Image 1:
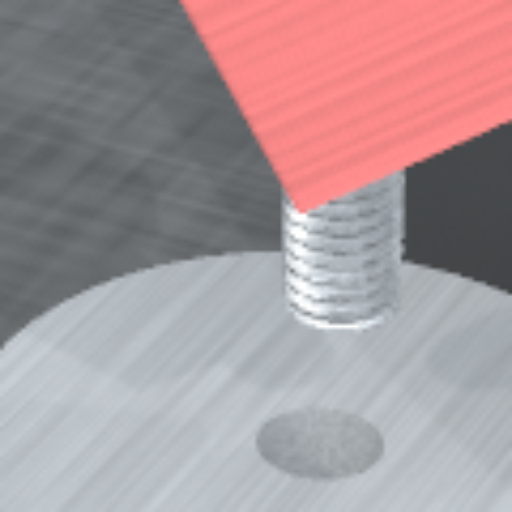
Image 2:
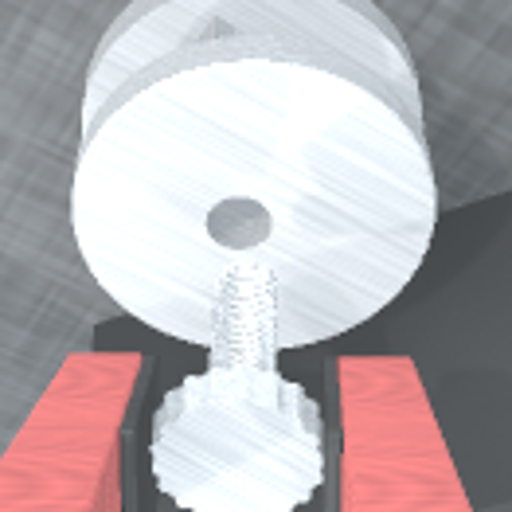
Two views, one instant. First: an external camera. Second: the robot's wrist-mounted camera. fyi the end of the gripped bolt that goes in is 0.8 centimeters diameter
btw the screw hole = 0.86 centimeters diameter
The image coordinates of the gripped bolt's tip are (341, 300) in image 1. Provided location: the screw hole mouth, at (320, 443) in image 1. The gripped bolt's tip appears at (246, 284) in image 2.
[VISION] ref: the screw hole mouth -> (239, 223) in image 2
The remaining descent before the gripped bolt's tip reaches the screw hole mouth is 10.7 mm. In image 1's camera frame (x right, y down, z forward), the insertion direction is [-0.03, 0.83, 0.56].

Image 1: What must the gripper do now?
Tilt the gripped bolt's tail end 3 degrees away from the camera, pivoting on its tip. Shift the gripped bolt 0.9 mm left and 1.0 mm towards the camera. Then slide it straight in.
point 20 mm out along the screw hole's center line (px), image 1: (334, 185)
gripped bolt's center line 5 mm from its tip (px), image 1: (342, 237)
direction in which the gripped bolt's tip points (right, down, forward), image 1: [0.00, 0.80, 0.59]
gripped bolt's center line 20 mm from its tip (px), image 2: (241, 393)
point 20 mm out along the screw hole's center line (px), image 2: (240, 329)
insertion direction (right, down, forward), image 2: [-0.02, -0.73, 0.69]
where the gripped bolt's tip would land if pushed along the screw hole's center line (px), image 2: (245, 230)
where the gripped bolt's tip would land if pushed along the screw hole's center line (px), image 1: (334, 435)
